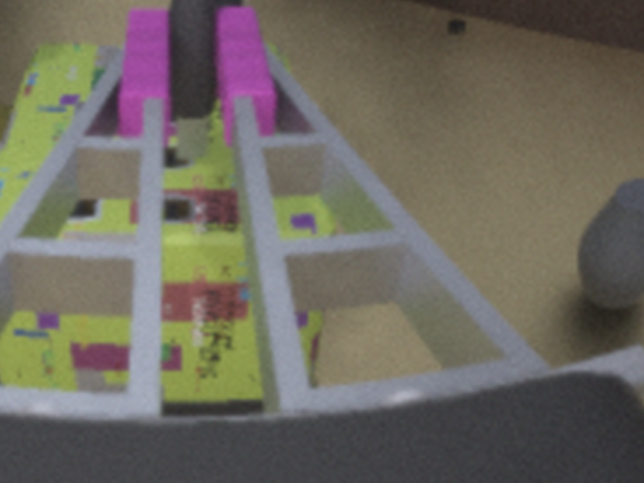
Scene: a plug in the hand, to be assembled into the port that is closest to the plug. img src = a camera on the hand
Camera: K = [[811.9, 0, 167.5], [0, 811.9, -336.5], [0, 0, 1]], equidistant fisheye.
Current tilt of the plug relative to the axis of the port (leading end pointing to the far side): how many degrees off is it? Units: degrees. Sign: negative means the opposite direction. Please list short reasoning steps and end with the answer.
Leading end at [192, 150]
30 mm back along its center line: [192, 36]
If it were straight, that would be at [193, 40]
The difference has a component of 3.7 px to the far side
At about 1.97 px/mm, that's 3.7 / 1.97 = 1.9 mm
Its back end leans asin(1.9 / 30) = 4° that way, so its leading end points to the near side
=> -4

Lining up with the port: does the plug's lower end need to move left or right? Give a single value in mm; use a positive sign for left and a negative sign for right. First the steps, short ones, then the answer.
Leading end at [192, 150], port at [171, 157]
Gap along the axis ≈ 4.3 mm
Pushed straight in, it lands at [192, 165]
Its miss has a component of 21.0 px right
Scale that way ≈ 4.28 px/mm
Offset = 21.0 / 4.28 = 4.9 mm
=> 4.9

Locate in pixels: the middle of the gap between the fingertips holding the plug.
[191, 32]

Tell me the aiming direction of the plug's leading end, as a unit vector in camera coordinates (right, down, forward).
[0.01, 1.00, -0.06]

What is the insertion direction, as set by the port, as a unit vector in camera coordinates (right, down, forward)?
[0.00, 1.00, 0.00]

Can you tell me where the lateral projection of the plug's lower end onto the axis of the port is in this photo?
[171, 143]

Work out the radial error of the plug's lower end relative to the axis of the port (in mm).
5.9
